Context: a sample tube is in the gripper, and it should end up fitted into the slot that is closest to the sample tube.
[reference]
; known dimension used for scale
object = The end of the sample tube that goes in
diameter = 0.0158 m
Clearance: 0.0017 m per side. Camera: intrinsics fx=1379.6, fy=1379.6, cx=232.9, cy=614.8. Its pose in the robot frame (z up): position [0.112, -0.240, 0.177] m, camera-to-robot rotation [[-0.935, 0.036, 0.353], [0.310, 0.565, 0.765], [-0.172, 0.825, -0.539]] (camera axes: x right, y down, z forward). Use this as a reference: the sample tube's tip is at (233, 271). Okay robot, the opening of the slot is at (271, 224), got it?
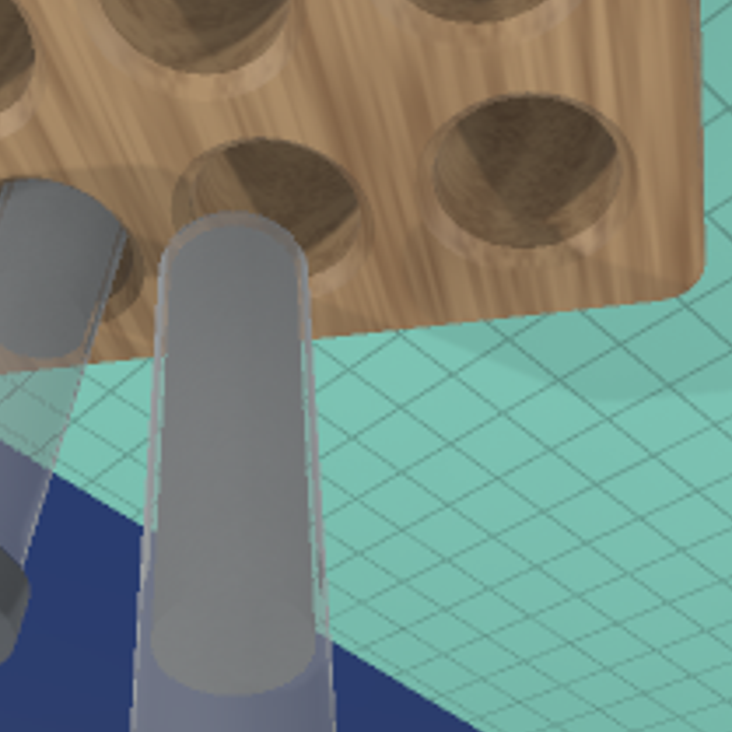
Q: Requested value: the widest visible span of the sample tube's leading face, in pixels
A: 134
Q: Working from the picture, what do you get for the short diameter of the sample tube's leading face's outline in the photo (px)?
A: 113
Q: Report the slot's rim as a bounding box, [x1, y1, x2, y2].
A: [186, 151, 357, 289]
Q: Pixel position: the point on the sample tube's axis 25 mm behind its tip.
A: (233, 428)
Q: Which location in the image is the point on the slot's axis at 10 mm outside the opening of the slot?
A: (257, 287)
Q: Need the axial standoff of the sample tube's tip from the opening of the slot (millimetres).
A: 10.1
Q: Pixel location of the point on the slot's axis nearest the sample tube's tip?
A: (257, 288)
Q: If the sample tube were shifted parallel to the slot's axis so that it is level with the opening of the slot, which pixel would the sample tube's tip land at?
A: (249, 207)
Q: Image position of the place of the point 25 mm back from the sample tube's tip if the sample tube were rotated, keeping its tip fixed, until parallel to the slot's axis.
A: (188, 451)
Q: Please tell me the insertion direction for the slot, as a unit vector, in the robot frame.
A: [0.00, 0.00, -1.00]
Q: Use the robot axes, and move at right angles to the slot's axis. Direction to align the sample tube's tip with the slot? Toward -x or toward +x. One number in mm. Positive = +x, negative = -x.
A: -1.8
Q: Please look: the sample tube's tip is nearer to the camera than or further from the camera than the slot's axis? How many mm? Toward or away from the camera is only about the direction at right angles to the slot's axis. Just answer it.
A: 1.4 mm nearer
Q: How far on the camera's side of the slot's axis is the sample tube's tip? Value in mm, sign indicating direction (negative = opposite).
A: 1.4
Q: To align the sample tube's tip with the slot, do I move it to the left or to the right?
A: right
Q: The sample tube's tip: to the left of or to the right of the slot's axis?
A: left
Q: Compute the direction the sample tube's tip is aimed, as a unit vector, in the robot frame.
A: [0.21, 0.08, -0.98]
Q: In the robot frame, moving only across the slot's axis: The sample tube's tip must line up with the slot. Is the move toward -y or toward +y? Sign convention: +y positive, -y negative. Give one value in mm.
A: 2.6
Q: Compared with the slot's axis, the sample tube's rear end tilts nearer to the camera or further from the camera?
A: nearer
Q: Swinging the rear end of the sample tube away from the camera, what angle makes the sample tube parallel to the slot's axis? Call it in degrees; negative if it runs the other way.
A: 10
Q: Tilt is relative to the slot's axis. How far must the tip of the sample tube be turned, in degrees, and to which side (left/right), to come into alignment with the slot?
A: 8 degrees, right
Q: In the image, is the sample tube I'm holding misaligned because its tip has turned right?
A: No
